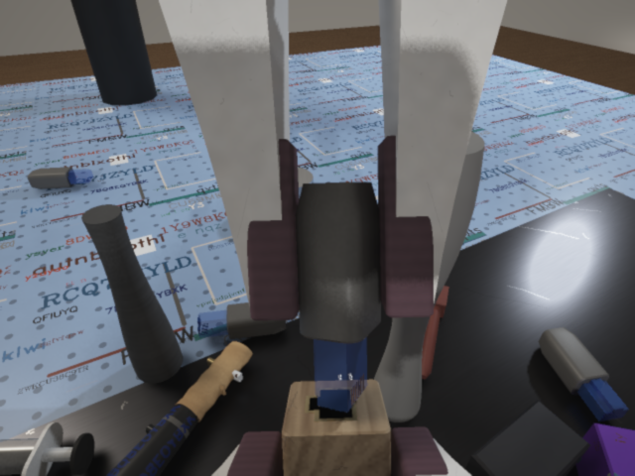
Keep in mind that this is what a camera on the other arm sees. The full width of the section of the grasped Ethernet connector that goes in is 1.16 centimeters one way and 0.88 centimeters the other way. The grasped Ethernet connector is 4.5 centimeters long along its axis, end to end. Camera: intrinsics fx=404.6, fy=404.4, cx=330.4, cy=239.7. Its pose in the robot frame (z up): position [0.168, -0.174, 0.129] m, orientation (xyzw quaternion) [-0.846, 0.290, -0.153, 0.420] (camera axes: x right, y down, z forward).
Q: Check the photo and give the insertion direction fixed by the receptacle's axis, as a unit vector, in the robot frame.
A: [-0.27, -0.41, -0.87]
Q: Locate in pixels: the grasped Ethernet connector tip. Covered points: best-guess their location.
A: (343,396)
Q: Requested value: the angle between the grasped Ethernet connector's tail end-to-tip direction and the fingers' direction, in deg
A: 0°
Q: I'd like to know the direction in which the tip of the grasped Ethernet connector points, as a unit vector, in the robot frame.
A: [-0.27, -0.41, -0.87]
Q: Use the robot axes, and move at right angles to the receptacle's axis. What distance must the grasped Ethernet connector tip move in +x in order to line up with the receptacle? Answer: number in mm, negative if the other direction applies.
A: -0.5
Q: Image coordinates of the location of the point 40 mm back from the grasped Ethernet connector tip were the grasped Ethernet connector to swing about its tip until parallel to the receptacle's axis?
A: (338,208)
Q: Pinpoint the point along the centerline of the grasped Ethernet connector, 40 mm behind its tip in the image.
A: (338,208)
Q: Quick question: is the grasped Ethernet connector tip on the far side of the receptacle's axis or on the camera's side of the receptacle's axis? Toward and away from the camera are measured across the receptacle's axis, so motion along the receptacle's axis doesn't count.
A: Camera's side
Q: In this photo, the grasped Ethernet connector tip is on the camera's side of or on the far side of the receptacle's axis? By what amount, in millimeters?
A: Camera's side, 1.6 mm
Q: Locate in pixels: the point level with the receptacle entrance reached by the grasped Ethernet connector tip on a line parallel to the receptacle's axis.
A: (343,407)
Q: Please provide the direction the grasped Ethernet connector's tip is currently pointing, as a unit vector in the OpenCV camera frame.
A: [0.03, 0.99, 0.13]
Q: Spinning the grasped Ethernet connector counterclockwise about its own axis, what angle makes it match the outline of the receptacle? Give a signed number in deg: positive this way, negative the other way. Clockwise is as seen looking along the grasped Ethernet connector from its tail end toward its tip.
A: 25
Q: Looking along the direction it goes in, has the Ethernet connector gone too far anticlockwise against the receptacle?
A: No
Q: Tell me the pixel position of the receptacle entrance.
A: (335,403)
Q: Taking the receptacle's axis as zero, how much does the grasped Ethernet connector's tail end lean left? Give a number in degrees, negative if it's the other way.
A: 0
